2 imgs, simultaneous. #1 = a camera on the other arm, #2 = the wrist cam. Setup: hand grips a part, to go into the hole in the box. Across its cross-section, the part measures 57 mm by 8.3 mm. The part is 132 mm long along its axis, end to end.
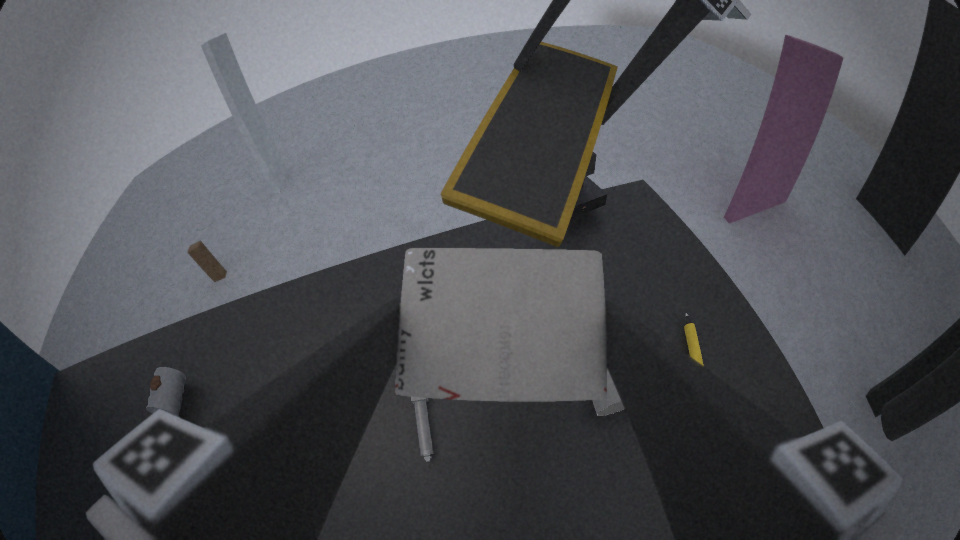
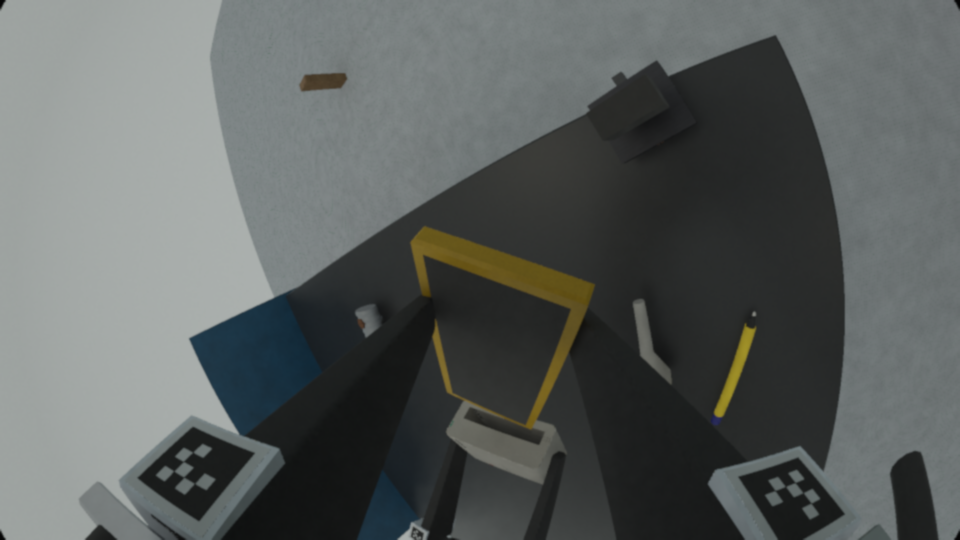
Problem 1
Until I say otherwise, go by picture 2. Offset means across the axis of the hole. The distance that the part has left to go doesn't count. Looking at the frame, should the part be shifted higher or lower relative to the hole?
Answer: Lower
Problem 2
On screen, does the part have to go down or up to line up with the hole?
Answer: Down
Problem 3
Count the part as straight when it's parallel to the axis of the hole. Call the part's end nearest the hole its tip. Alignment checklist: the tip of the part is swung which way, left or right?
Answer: left
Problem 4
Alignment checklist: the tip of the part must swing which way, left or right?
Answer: right
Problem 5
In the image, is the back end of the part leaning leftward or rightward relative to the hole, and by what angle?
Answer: Rightward, 19°
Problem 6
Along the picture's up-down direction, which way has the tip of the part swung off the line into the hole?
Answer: Upward
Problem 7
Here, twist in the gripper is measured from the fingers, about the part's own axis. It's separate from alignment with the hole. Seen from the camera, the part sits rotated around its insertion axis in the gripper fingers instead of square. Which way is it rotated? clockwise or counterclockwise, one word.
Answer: clockwise
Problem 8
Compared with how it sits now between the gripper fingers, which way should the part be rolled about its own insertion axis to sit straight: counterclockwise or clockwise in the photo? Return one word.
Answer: counterclockwise
